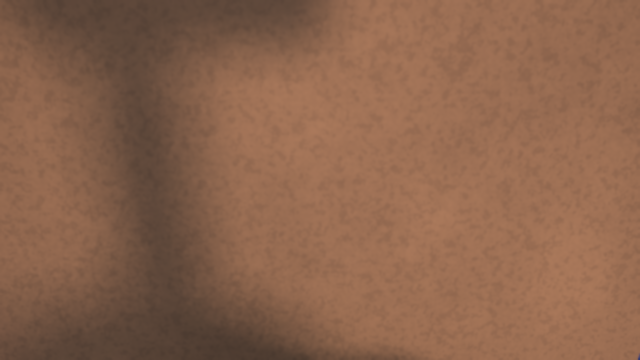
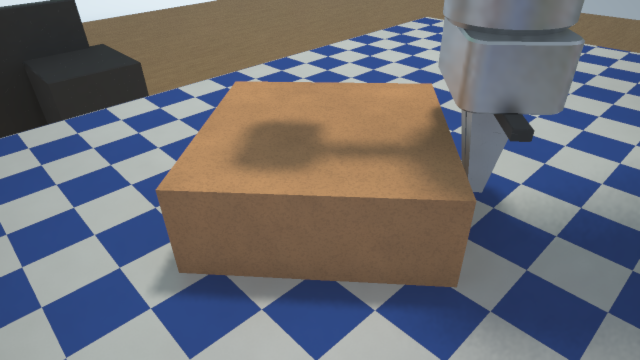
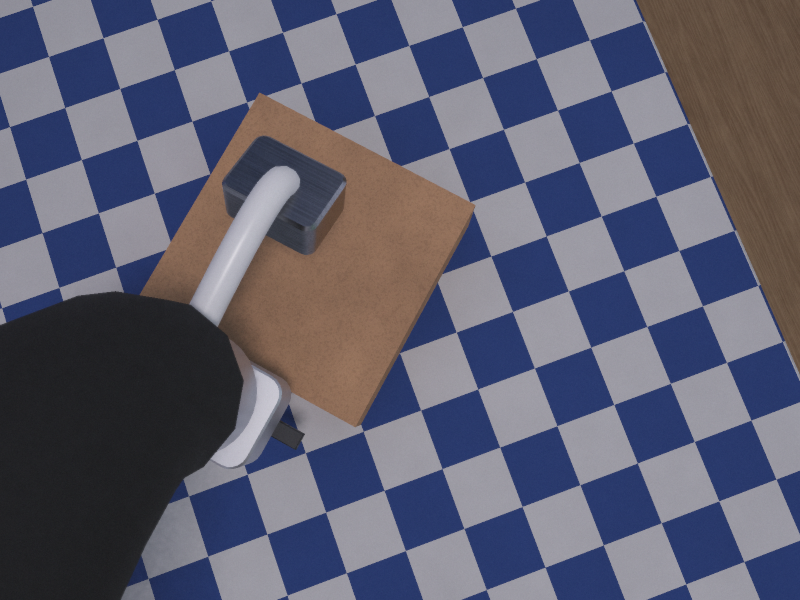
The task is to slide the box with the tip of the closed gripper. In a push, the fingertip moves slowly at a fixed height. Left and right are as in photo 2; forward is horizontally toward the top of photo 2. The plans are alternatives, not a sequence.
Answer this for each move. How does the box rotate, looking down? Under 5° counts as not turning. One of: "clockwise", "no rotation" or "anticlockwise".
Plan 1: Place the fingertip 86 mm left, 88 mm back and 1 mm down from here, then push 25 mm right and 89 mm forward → anticlockwise
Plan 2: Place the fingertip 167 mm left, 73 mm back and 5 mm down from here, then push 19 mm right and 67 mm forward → clockwise
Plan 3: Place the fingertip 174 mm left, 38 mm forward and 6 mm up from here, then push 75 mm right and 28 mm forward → clockwise
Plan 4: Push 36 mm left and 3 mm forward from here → no rotation
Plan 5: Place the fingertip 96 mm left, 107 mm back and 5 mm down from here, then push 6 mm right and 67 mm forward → no rotation
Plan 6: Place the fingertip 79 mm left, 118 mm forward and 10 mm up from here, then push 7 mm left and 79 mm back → no rotation
